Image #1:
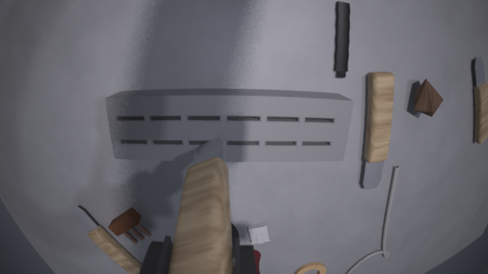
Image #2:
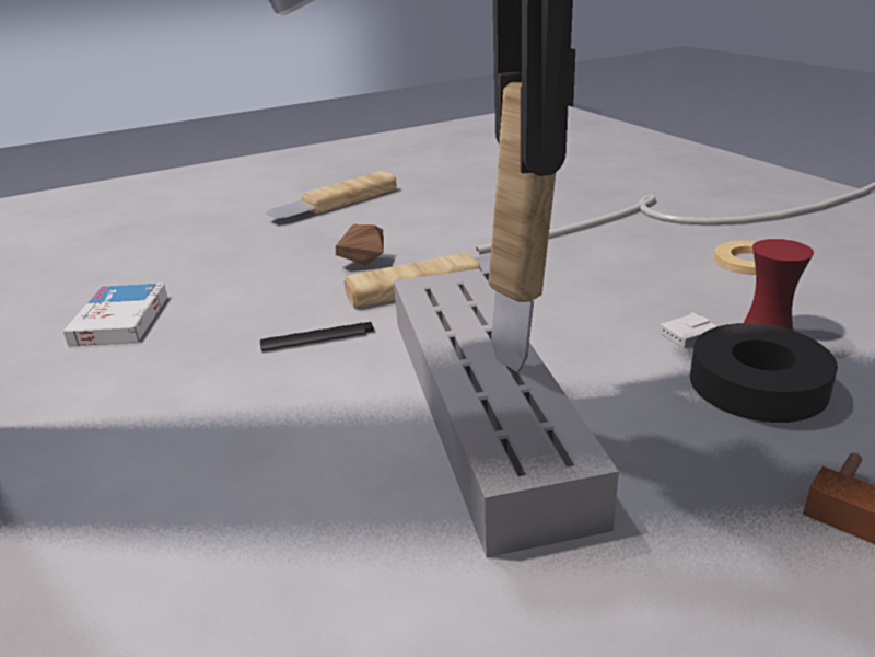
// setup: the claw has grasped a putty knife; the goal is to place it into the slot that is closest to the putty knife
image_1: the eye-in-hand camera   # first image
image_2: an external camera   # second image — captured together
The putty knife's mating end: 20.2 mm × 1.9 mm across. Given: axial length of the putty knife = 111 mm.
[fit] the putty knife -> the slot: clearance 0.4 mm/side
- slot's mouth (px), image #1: [204, 143]
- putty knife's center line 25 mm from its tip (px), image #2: [512, 310]
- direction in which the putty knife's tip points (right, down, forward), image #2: [-0.05, 0.91, 0.42]
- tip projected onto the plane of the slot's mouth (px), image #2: [507, 366]
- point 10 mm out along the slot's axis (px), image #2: [514, 349]

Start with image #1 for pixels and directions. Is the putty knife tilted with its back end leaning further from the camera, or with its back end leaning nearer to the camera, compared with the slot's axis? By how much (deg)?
5° further

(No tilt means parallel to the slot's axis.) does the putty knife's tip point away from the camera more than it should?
no
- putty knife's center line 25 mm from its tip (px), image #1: [208, 162]
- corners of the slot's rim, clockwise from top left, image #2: [503, 358], [509, 357], [525, 383], [518, 384]
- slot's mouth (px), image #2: [514, 370]

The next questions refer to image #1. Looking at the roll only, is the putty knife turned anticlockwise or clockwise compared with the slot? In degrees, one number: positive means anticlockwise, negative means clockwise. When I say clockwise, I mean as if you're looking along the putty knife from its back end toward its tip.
25

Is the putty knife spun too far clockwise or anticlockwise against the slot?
anticlockwise
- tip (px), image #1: [209, 141]
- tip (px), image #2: [507, 365]

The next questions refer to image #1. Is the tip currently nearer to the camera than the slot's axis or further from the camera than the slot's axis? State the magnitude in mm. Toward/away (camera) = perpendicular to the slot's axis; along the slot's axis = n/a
2.6 mm nearer

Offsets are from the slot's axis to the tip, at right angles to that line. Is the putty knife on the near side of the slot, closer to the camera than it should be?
Yes
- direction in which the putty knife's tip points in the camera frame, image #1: [-0.09, -0.46, 0.88]

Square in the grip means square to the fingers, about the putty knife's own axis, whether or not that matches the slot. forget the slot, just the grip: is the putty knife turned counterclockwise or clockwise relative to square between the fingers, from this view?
counterclockwise
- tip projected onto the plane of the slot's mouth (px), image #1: [209, 141]
